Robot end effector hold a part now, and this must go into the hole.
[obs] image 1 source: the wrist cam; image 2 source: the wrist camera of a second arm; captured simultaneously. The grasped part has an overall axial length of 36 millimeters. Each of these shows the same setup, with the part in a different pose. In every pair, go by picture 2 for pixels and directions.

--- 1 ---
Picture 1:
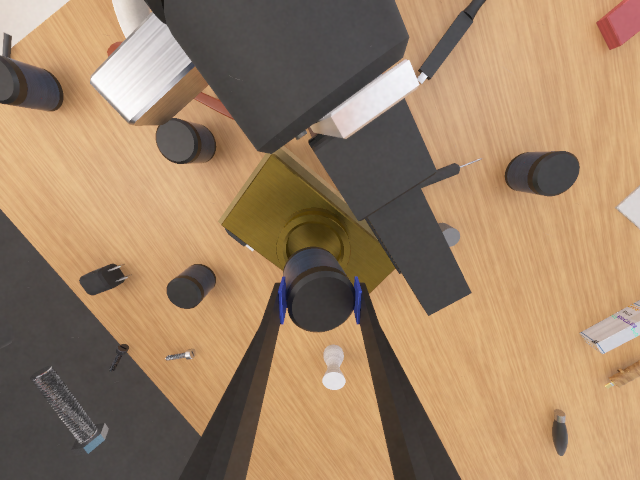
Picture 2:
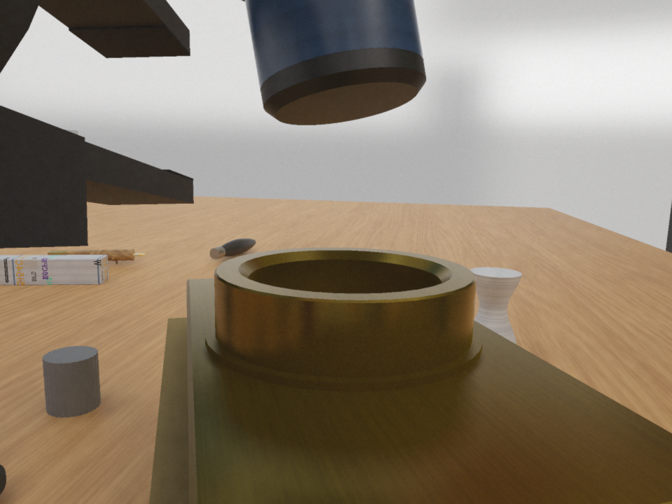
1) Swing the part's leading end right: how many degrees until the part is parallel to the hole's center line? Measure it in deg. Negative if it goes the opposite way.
-11
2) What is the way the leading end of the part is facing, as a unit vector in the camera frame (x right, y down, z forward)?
[0.17, 0.99, 0.02]
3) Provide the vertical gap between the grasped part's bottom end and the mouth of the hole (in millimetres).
33.1 mm

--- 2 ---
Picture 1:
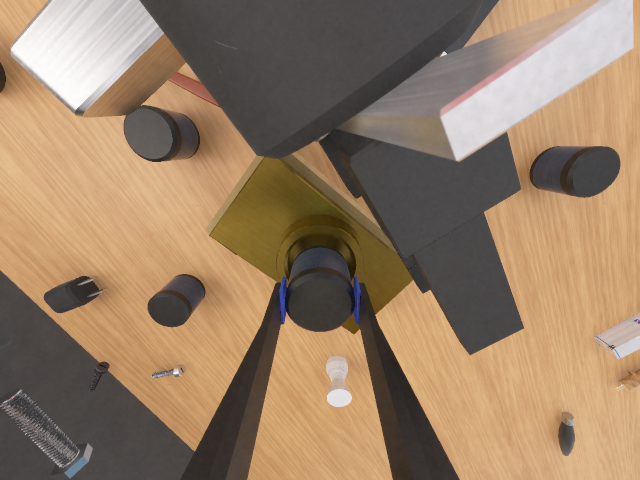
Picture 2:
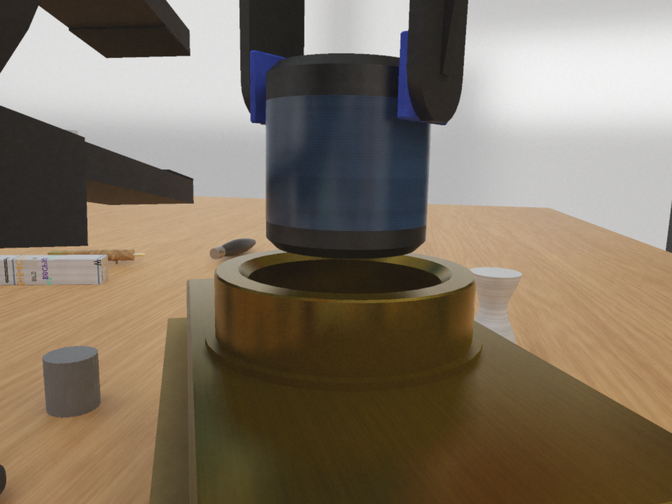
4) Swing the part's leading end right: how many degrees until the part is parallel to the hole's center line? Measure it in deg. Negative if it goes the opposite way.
0
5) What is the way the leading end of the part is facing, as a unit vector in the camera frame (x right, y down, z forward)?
[-0.02, 0.99, 0.17]
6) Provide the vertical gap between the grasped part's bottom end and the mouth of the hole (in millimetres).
4.6 mm

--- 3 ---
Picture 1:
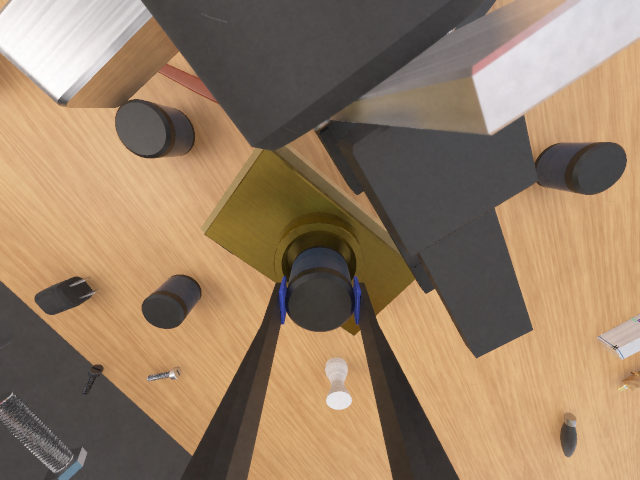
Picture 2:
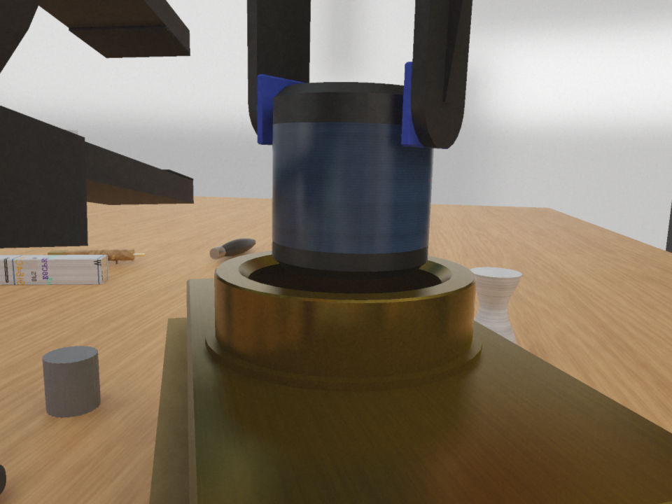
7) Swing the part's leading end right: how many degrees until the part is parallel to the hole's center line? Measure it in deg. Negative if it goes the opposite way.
0
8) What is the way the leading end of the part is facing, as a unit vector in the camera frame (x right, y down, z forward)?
[-0.03, 0.98, 0.17]
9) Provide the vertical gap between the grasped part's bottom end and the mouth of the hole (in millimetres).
0.2 mm

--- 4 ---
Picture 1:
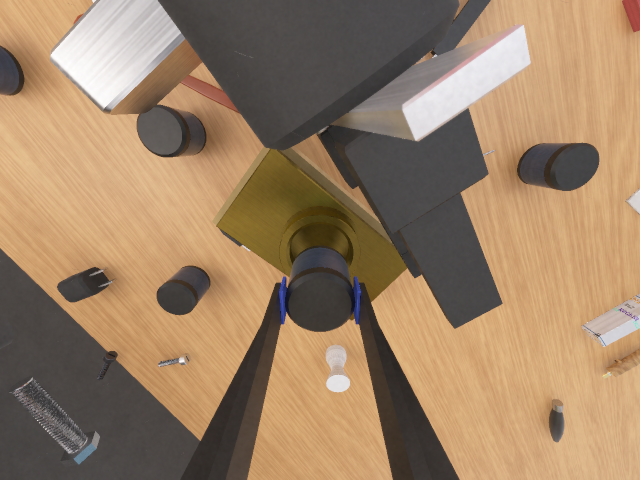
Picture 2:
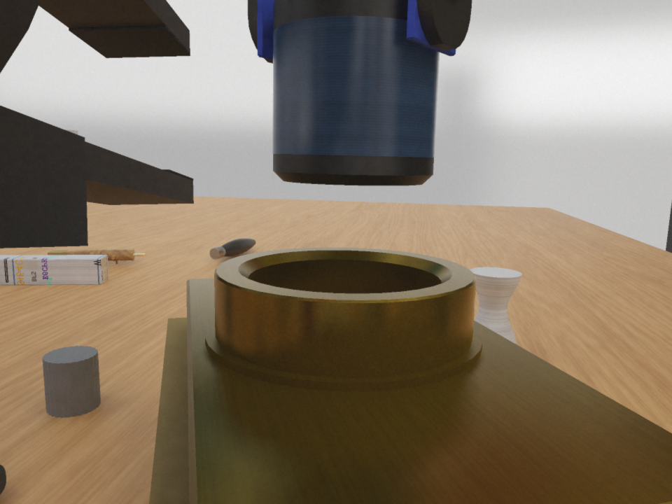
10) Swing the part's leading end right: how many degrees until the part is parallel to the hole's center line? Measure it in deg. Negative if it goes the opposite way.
0
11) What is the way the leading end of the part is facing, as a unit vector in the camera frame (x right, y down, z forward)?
[-0.02, 0.99, 0.17]
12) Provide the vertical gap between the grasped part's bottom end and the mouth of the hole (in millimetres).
17.9 mm

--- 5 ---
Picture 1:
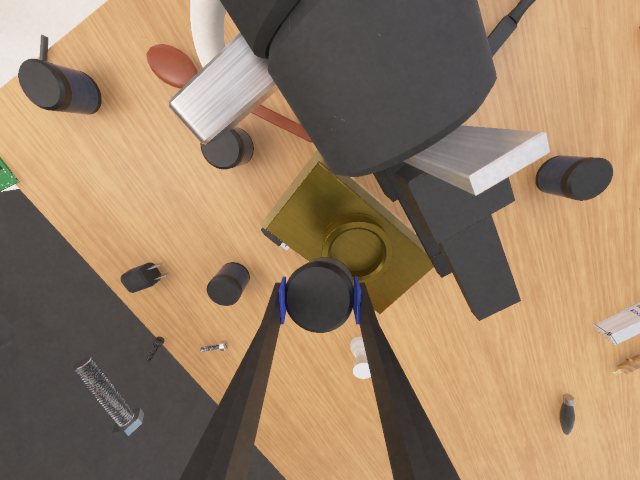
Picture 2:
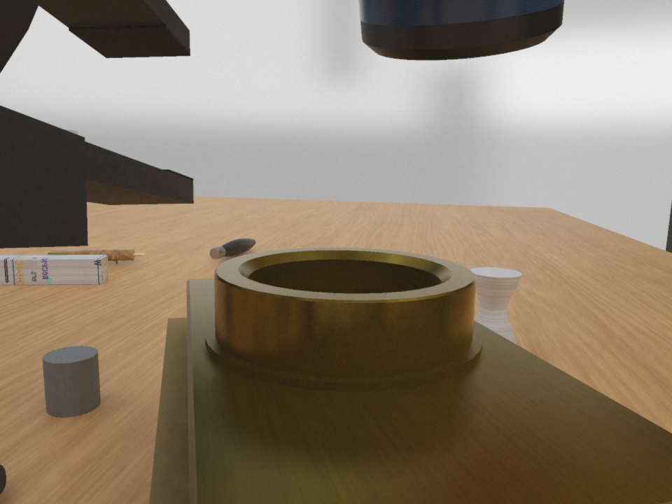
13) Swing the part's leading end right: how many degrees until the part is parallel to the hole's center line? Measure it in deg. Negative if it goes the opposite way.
-5
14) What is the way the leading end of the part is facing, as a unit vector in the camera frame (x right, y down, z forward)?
[0.11, 0.86, 0.50]
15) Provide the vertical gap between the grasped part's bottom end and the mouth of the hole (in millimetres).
43.0 mm

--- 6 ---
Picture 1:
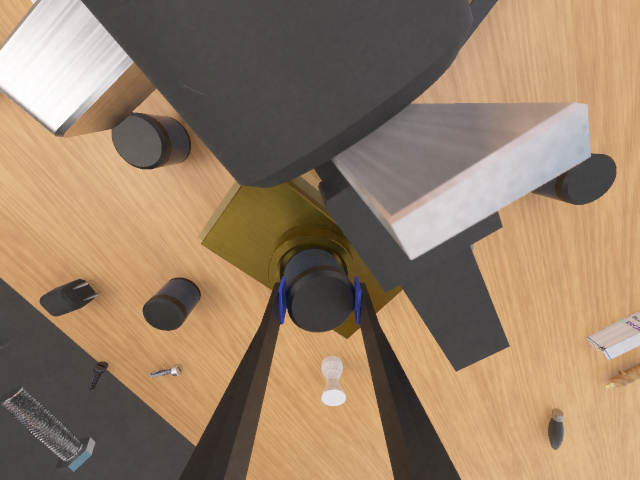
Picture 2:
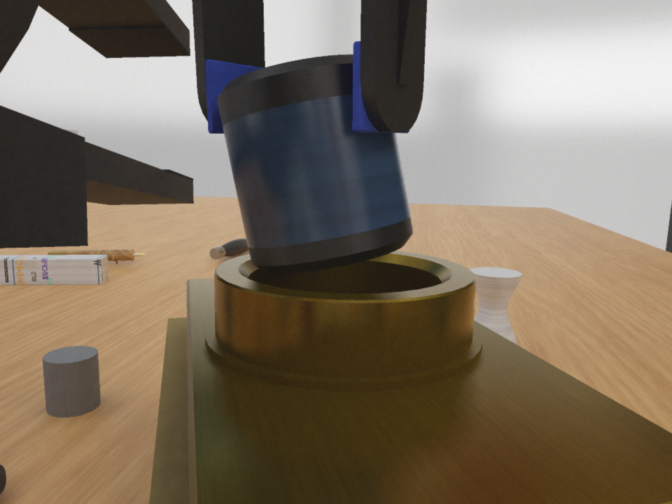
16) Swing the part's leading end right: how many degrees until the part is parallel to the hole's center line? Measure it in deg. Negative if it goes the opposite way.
-12
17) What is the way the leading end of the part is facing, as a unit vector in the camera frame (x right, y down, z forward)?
[0.18, 0.97, 0.14]
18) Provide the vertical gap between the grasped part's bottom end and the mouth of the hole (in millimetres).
3.1 mm
